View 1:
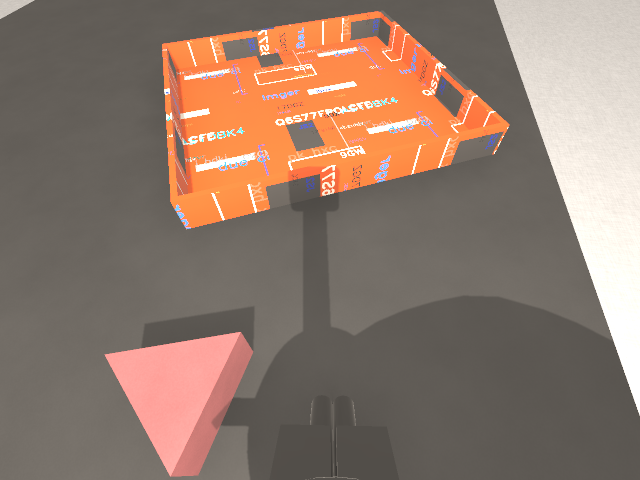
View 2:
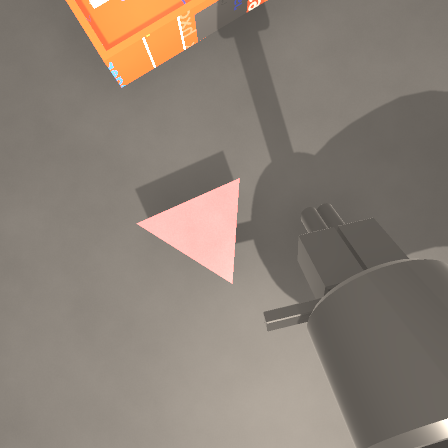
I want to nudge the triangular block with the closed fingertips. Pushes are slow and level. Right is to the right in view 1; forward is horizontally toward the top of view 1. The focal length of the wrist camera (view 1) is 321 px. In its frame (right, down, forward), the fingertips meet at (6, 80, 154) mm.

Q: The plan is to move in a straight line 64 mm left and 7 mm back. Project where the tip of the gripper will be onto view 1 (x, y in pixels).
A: (197, 423)

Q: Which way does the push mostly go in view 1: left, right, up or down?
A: left

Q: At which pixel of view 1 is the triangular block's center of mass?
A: (185, 388)

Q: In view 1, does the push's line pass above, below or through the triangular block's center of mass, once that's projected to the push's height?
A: Below it

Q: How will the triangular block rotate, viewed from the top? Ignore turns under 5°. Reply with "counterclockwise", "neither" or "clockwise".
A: clockwise
